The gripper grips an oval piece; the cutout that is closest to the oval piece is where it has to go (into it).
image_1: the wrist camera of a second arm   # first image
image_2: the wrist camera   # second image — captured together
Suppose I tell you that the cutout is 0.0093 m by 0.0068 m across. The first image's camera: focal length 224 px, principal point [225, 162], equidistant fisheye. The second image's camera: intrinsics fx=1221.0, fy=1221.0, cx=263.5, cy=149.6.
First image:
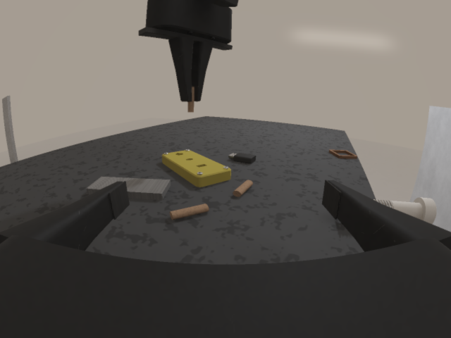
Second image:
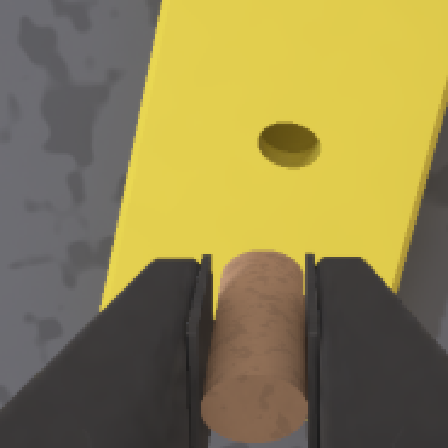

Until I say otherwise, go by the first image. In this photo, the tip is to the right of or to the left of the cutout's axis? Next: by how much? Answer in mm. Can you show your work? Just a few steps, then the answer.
Tip at [190, 112], cutout at [189, 159]
Gap along the axis ≈ 56.1 mm
Pushed straight in, it lands at [191, 158]
Its miss has a component of 1.9 px to the right
Scale that way ≈ 0.83 px/mm
Offset = 1.9 / 0.83 = 2.3 mm
=> right, 2.3 mm
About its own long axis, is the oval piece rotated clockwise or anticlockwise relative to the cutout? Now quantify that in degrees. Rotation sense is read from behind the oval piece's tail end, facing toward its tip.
anticlockwise, 13°
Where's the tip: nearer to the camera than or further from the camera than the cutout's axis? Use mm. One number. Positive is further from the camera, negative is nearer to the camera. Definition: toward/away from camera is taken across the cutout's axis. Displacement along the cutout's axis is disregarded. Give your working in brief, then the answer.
The first image: tip at [190, 112], cutout at [189, 159]
The second image: tip at [262, 277], cutout at [289, 145]
Let g be the gap along the axis, d the offset away from the first image's camera, and s the offset to the right in the first image
s ≈ 2.2 mm
In the first image it looks 54.1 mm out along the axis: 0.96 g + 0.29 d = 54.1
In the second image it looks 13.2 mm out along the axis: 0.24 g + 0.74 d - 0.63 s = 13.2
Solving: g = 55.9 mm, d = 1.6 mm
=> 1.6
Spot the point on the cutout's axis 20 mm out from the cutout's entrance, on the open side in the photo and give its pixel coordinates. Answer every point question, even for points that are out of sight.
[189, 143]
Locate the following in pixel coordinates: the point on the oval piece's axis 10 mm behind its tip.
[190, 103]
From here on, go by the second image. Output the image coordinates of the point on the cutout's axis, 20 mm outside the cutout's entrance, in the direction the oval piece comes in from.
[289, 182]
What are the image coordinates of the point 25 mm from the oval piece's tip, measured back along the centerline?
[255, 385]
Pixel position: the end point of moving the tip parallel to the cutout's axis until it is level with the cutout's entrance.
[271, 142]
